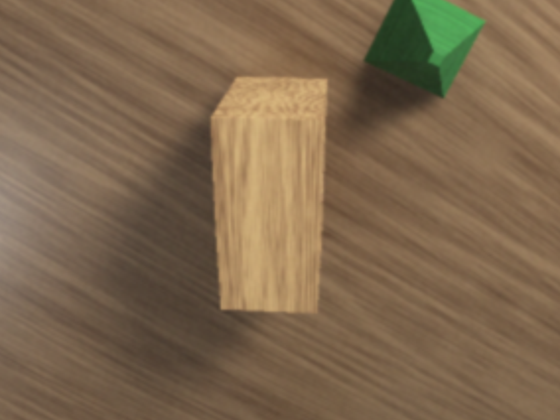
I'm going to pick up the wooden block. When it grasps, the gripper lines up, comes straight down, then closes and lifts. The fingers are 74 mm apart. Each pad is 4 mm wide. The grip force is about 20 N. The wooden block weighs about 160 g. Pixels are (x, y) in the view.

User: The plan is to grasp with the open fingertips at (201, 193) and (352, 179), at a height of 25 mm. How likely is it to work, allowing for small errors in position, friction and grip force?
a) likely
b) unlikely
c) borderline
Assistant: a
